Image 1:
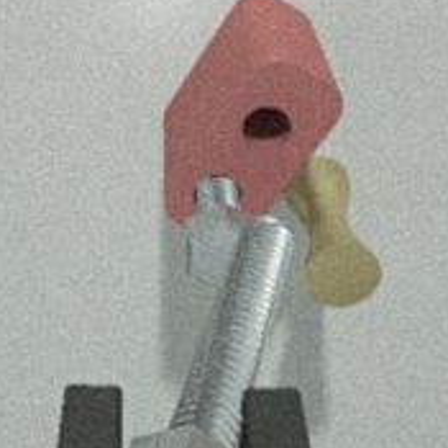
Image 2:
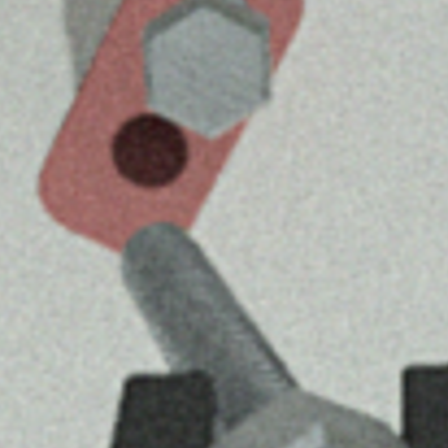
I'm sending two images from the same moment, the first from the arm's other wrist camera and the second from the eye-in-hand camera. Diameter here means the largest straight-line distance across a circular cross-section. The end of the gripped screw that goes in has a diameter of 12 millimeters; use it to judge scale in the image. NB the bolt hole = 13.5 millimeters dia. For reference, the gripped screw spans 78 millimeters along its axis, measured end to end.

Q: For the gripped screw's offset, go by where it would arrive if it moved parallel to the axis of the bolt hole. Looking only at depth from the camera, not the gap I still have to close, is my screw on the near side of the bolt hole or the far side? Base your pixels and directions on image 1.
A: It's on the near side.
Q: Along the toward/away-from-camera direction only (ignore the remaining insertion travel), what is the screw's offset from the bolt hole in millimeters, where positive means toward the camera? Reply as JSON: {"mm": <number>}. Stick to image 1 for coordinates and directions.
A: {"mm": 1.5}
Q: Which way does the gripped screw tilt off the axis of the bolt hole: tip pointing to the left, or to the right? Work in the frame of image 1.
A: Right
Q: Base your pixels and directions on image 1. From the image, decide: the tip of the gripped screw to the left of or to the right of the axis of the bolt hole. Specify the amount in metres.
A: 0.0051 m left
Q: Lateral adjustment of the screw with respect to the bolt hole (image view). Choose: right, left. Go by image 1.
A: Right
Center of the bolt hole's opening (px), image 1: (266, 129)
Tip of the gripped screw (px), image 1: (266, 238)
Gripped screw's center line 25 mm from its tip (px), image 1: (244, 307)
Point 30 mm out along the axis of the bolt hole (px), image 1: (279, 186)
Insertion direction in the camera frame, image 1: [0.01, -0.49, 0.87]
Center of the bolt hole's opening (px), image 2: (150, 151)
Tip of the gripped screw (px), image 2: (159, 261)
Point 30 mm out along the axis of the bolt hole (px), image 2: (134, 208)
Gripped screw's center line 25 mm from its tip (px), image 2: (200, 326)
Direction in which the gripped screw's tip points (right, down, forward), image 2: [-0.26, -0.35, 0.90]
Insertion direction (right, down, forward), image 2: [0.01, -0.38, 0.93]
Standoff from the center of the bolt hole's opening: 0.0526 m
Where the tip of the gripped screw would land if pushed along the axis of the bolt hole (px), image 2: (181, 151)
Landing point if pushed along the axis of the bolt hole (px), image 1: (246, 128)
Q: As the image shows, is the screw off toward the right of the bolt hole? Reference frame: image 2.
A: Yes
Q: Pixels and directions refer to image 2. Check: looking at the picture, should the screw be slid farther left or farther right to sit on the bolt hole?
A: Farther left
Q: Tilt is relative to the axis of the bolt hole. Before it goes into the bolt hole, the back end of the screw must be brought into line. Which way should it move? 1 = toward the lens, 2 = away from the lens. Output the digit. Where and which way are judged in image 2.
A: 2
